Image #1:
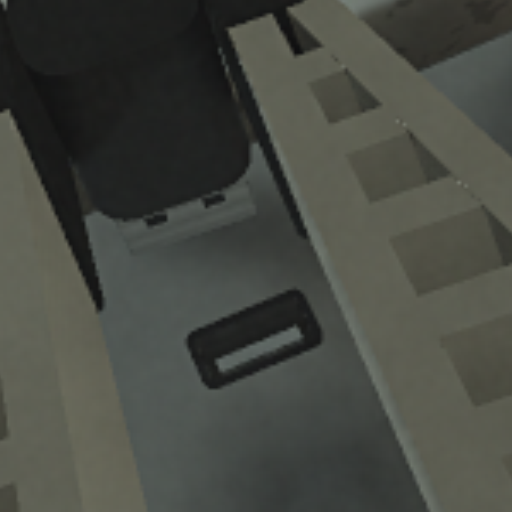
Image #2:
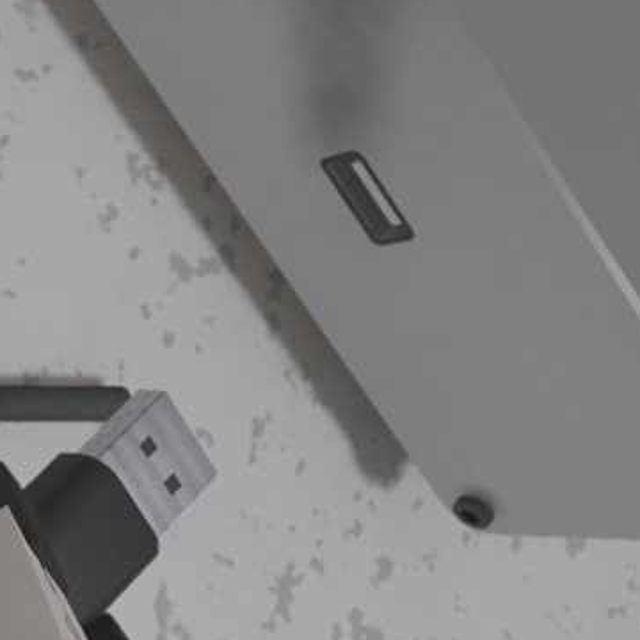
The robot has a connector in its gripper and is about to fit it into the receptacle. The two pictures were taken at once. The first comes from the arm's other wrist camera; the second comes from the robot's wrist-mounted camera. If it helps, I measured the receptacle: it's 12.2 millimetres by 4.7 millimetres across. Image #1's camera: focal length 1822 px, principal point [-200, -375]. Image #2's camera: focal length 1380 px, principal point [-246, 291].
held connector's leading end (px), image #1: [187, 213]
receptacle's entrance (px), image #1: [254, 338]
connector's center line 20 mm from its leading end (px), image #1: [146, 113]
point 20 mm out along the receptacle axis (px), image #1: [227, 282]
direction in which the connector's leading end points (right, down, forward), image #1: [0.32, 0.64, 0.70]
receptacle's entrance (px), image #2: [367, 199]
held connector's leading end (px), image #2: [179, 430]
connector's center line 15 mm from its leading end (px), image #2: [92, 519]
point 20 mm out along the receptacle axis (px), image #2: [282, 298]
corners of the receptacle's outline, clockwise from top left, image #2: [325, 163], [356, 155], [408, 234], [377, 240]
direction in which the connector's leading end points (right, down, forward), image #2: [0.72, -0.60, 0.34]
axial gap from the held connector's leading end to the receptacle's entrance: 43 mm
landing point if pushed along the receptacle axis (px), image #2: [373, 201]
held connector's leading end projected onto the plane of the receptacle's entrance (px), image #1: [252, 346]

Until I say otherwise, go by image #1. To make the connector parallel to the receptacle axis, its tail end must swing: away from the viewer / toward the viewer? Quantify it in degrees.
4° toward

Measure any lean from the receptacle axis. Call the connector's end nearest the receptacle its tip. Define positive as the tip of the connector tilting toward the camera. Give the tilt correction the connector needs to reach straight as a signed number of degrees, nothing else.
-4

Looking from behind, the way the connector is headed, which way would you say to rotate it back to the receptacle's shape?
Counterclockwise.

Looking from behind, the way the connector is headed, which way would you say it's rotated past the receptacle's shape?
Clockwise.

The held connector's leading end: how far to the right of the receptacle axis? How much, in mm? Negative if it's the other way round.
-1

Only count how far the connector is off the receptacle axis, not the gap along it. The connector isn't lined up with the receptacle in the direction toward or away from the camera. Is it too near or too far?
Too near

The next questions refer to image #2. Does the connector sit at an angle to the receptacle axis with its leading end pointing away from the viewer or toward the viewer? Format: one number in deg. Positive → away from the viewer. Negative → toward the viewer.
-3

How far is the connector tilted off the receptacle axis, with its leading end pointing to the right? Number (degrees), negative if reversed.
3
